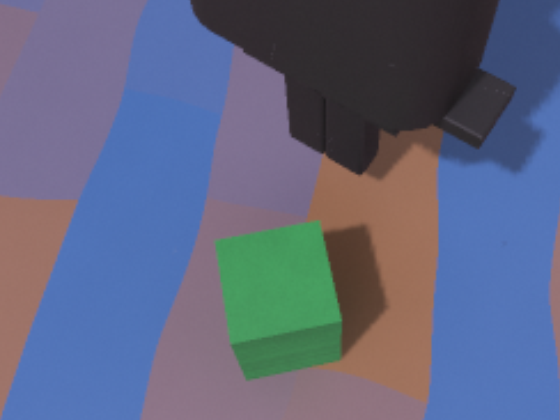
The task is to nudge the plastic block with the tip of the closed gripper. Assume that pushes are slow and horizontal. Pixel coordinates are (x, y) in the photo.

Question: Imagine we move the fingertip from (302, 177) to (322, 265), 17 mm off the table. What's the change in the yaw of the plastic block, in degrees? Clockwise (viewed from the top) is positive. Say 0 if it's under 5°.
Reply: 24
